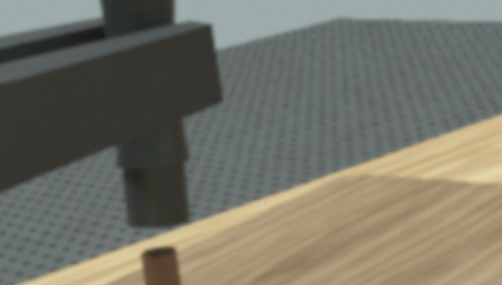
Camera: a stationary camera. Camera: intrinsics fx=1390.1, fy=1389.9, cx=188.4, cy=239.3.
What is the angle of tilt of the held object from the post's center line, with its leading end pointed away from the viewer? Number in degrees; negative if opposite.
-5
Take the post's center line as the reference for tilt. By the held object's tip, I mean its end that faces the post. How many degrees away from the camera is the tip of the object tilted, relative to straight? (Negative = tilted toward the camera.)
-5°
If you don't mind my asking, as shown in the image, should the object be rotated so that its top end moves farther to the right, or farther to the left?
Its top end should move 3° farther to the left.
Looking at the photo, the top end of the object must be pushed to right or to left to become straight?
left
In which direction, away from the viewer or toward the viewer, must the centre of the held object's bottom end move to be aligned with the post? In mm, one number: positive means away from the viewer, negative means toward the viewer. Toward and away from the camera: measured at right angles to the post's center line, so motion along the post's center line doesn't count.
-1.0
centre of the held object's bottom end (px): [159, 222]
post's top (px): [158, 251]
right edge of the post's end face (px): [176, 249]
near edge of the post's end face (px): [159, 256]
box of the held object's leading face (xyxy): [127, 216, 190, 229]
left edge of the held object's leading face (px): [127, 225]
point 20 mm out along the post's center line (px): [143, 143]
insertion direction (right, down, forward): [0.13, 0.95, 0.28]
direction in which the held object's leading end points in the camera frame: [0.09, 0.98, 0.19]
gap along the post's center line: 5.0 mm
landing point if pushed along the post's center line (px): [162, 249]
